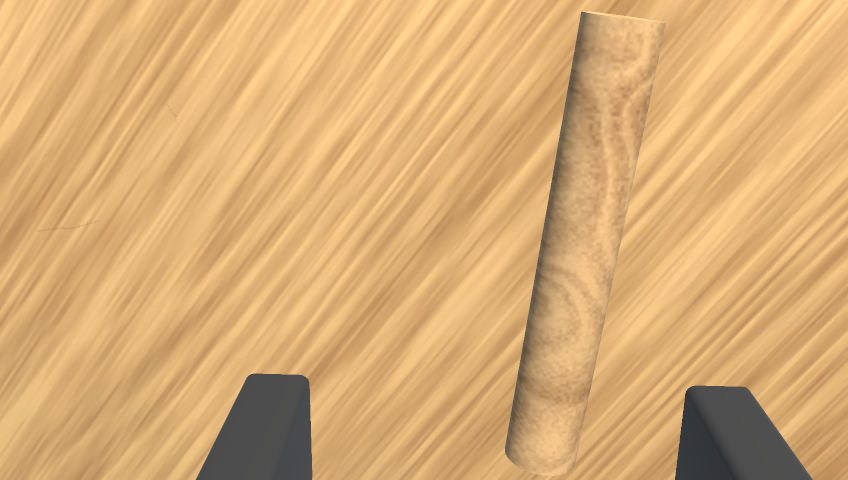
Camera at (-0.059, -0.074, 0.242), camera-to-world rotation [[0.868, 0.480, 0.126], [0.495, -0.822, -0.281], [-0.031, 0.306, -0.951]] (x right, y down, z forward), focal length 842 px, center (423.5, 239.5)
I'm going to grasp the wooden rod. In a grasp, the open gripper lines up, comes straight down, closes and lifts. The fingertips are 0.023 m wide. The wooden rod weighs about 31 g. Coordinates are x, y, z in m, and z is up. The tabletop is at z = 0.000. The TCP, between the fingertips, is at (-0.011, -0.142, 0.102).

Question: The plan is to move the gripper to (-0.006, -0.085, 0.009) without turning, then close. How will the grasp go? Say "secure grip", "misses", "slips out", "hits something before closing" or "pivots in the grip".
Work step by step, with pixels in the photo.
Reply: Open fingertips: (473, 102) and (725, 107)
Their height above the table: 0.009 m
Way in: clear.
The fingers overlap it by 0.013 m from their tips.
Width at the pads: 0.023 m
Once gripped, the pads press on it head-on.
Weight: about 31 g
Center of mass: (578, 254), 0.043 m horizontally from the middle of where it's gripped
The pads can hold that.
Answer: secure grip

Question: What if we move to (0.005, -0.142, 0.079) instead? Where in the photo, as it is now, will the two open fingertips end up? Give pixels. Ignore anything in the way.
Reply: (389, 404) and (708, 413)

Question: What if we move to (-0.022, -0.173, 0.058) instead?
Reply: (243, 409) and (522, 417)

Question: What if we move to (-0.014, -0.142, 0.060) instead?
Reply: (327, 330) and (620, 338)
